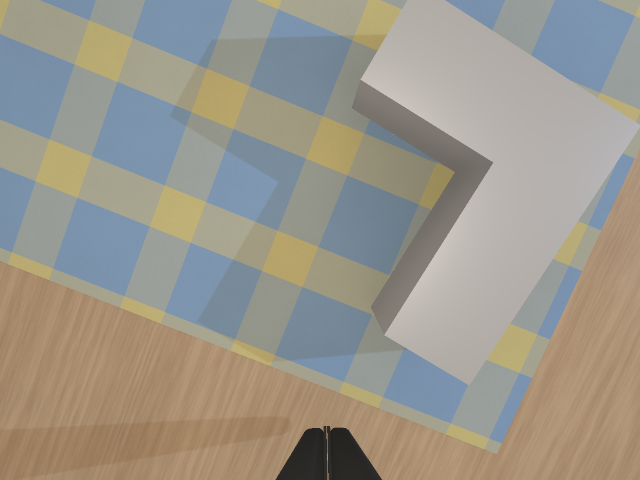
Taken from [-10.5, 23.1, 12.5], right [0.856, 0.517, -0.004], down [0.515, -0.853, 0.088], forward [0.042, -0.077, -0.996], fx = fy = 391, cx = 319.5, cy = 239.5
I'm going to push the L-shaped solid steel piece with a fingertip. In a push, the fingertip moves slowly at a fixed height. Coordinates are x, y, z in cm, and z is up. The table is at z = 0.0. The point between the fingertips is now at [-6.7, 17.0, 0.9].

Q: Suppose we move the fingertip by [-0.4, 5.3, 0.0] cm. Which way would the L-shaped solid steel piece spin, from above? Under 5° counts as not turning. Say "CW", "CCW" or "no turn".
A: no turn

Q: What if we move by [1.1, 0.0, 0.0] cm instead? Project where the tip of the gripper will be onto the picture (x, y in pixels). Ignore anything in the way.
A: [356, 452]
